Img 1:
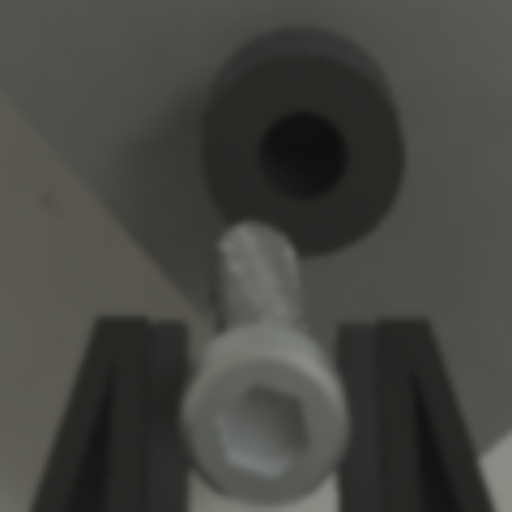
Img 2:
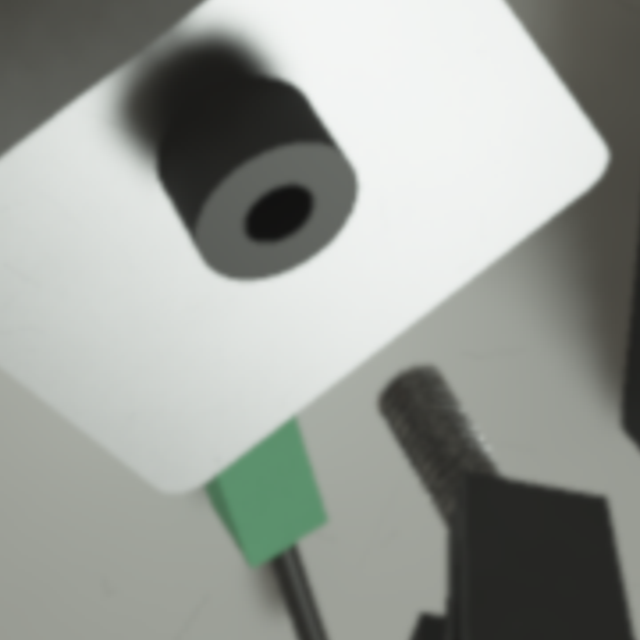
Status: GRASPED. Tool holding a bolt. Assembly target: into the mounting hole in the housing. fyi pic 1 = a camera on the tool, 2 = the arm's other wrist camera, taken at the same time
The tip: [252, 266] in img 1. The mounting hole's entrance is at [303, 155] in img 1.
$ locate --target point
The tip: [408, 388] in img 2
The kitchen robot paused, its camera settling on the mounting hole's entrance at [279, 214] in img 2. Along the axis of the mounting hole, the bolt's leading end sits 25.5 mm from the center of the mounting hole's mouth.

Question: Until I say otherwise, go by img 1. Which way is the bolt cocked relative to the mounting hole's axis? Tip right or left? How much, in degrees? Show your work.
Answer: Tip at [252, 266]
30 mm back along its center line: [264, 430]
If it were straight, that would be at [250, 431]
The difference has a component of 14.1 px right
At about 17.98 px/mm, that's 14.1 / 17.98 = 0.8 mm
Its rear end leans asin(0.8 / 30) = 2° that way, so its tip points left
Final answer: 2° left
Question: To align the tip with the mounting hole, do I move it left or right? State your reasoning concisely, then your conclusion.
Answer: Tip at [252, 266], mounting hole at [303, 155]
Gap along the axis ≈ 25.5 mm
Pushed straight in, it lands at [253, 165]
Its miss has a component of 50.0 px left
Scale that way ≈ 12.89 px/mm
Offset = 50.0 / 12.89 = 3.9 mm
Final answer: right
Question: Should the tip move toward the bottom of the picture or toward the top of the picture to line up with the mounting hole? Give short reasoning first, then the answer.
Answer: Tip at [252, 266], mounting hole at [303, 155]
Gap along the axis ≈ 25.5 mm
Pushed straight in, it lands at [253, 165]
Its miss has a component of 9.8 px toward the bottom of the picture
Scale that way ≈ 12.83 px/mm
Offset = 9.8 / 12.83 = 0.8 mm
Final answer: up
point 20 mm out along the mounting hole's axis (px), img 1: [308, 231]
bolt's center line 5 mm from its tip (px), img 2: [436, 436]
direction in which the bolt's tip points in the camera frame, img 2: [-0.44, -0.56, 0.70]
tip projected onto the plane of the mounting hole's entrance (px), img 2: [279, 181]
